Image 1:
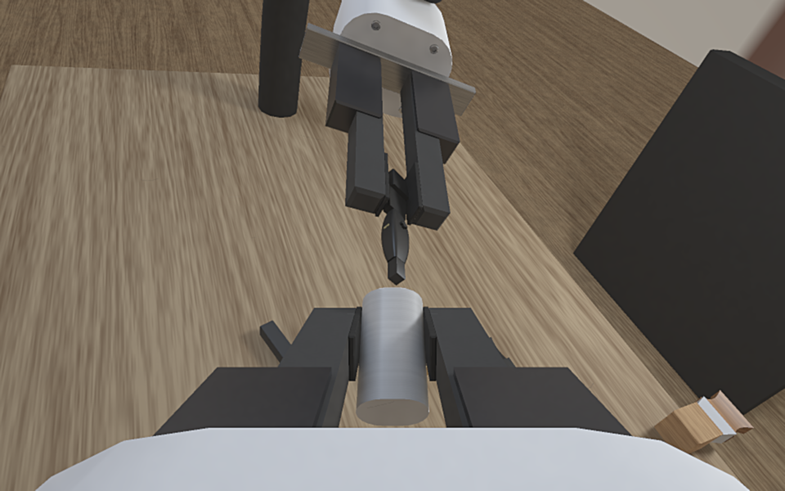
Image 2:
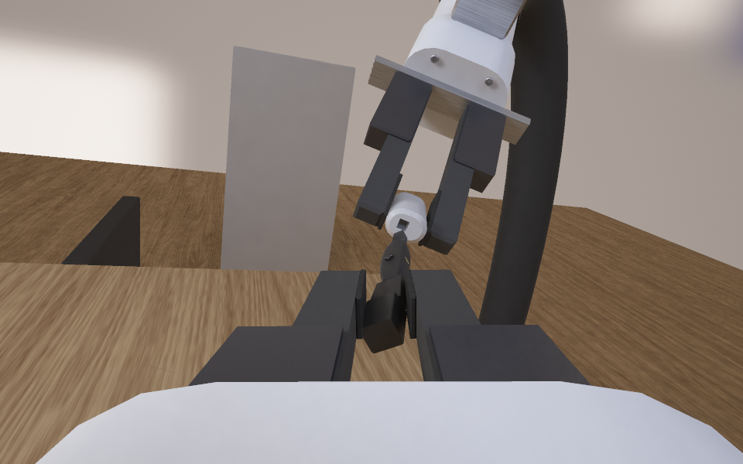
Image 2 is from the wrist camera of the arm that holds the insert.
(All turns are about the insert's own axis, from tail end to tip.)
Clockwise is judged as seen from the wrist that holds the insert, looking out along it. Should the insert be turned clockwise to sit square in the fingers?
yes
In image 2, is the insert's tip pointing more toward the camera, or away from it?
away
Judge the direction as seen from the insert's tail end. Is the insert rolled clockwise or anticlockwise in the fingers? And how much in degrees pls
25.9° anticlockwise
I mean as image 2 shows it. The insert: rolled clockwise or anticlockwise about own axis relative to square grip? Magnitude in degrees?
25.9° anticlockwise
